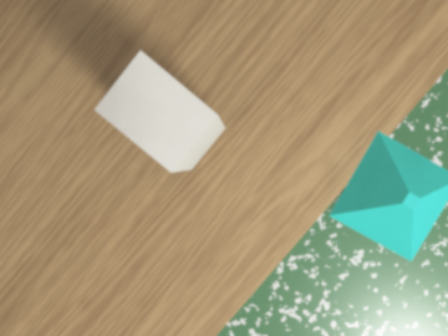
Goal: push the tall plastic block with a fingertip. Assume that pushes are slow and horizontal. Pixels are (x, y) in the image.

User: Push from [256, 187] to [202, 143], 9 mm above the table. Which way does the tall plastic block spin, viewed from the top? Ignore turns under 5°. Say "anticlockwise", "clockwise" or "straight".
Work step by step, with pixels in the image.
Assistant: In the image, it goes mostly left.
The center of mass is at [170, 120]. Projected to the push's height, it's at [178, 124].
The push's line passes through the center of mass.
Pushing left, through the center of mass, slides it with almost no turn.
Answer: straight
